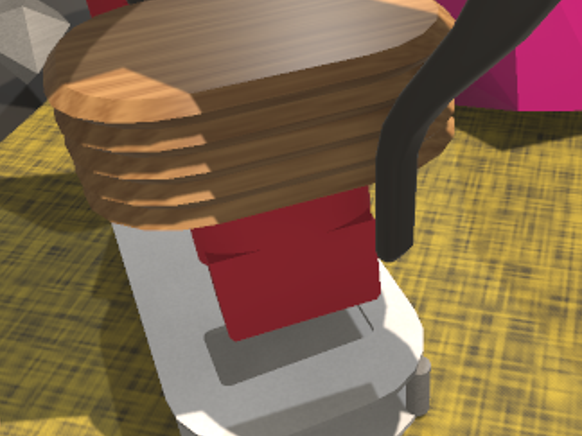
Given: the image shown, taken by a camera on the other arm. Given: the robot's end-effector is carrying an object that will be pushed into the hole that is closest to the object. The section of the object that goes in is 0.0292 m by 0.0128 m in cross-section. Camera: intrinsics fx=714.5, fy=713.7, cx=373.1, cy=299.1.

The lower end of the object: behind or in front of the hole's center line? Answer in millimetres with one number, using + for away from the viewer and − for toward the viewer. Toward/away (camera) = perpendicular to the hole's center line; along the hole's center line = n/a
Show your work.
Leading end at [299, 300], hole at [288, 333]
Gap along the axis ≈ 11.4 mm
Pushed straight in, it lands at [305, 339]
Its miss has a component of 9.7 px toward the viewer
Scale that way ≈ 3.62 px/mm
Offset = 9.7 / 3.62 = 2.7 mm
Answer: -2.7
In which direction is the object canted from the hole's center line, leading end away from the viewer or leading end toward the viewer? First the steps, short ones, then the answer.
Leading end at [299, 300]
50 mm back along its center line: [251, 42]
If it were straight, that would be at [260, 53]
The difference has a component of 13.4 px away from the viewer
At about 3.16 px/mm, that's 13.4 / 3.16 = 4.2 mm
Its rear end leans asin(4.2 / 50) = 5° that way, so its leading end points toward the viewer
Answer: Toward
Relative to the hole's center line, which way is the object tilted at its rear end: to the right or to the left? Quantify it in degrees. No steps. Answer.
1° left
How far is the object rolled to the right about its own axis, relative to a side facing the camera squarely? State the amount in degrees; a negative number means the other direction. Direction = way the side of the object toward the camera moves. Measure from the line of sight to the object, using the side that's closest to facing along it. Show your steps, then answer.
Across its leading end, its midline runs from [228, 321] to [366, 280]
Square to the camera, that would run from [226, 313] to [370, 287]
So it's rolled about 9° to the right
Answer: 9
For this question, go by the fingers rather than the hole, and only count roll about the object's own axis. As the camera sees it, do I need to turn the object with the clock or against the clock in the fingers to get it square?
against
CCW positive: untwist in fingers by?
+28°
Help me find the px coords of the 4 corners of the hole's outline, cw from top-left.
[201, 333], [346, 284], [376, 333], [222, 388]
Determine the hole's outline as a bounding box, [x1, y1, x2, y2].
[201, 284, 376, 388]
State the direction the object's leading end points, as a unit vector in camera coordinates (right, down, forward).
[0.07, 0.76, 0.65]
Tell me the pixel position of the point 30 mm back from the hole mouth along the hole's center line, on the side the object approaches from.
[267, 218]
